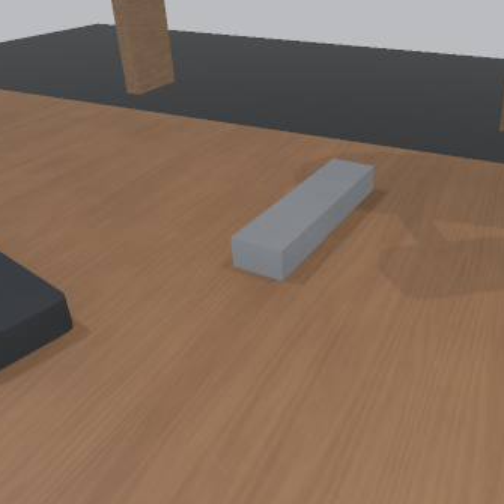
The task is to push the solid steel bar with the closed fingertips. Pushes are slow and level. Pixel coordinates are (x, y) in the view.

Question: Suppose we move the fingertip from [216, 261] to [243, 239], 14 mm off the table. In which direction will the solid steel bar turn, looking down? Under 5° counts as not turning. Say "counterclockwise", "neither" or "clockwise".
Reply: neither
